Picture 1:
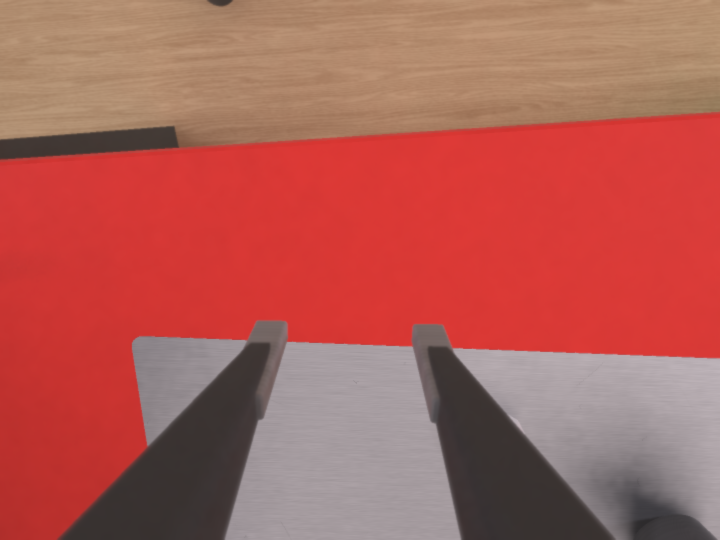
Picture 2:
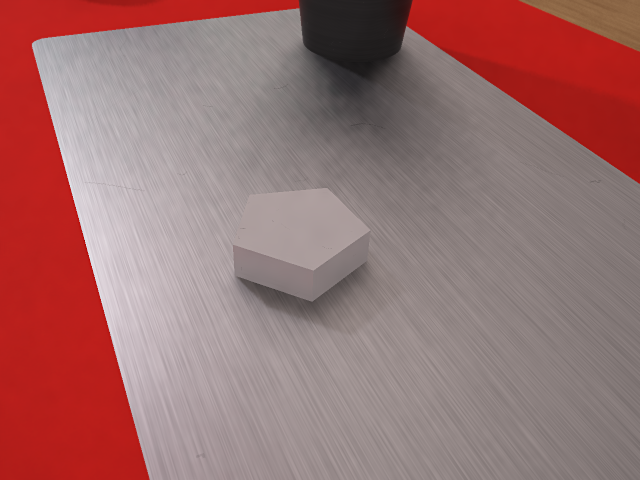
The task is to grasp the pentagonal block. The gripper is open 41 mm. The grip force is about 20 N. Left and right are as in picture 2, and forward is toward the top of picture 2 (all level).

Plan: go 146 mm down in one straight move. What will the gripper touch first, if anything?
The table
